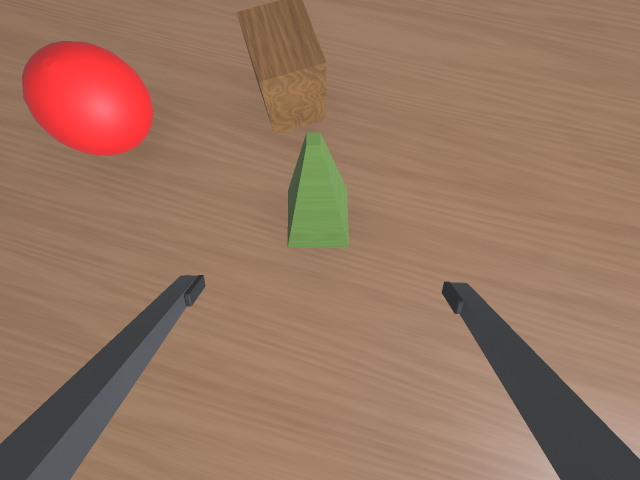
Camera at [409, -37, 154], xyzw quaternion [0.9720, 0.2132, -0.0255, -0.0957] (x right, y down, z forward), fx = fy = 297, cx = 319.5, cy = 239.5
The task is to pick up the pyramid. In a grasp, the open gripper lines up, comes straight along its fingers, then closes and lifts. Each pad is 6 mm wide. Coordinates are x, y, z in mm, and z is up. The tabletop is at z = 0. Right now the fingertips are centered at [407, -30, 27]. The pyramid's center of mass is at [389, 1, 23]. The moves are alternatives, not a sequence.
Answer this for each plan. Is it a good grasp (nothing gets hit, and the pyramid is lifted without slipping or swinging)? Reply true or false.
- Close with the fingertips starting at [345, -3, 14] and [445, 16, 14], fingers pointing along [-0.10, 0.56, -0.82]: true
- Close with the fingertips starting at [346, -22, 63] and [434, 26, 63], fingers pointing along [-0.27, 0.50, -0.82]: true
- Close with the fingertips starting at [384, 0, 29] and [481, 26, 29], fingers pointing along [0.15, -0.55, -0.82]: false
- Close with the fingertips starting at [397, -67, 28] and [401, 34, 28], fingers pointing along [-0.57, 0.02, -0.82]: false
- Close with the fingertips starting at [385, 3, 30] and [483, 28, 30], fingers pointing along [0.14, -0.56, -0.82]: false
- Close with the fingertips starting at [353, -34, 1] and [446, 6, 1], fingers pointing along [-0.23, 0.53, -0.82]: false
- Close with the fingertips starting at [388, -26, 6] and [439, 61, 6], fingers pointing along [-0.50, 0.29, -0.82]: false
